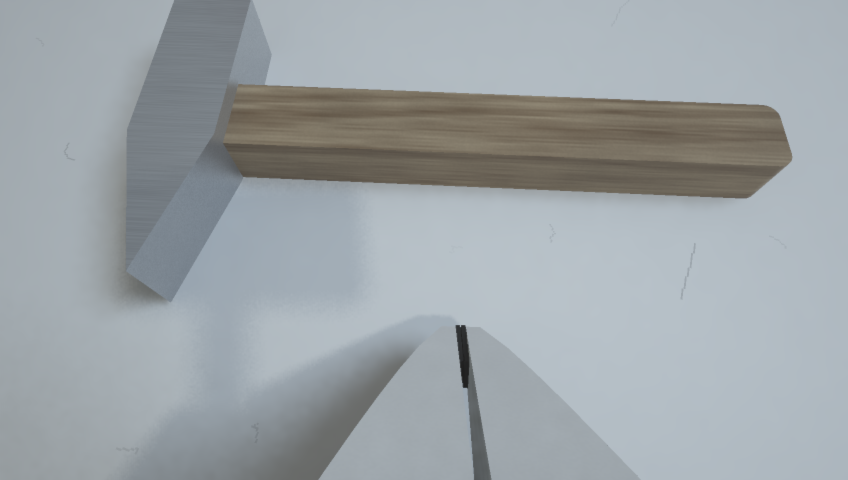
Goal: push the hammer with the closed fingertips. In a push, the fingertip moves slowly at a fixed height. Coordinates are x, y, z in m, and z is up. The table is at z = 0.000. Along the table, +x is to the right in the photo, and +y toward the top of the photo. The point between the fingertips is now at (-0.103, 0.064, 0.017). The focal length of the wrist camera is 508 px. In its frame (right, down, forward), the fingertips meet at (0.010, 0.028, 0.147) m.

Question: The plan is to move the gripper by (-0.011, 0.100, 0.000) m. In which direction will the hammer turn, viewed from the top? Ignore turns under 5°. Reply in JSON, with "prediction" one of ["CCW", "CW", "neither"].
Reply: {"prediction": "CCW"}
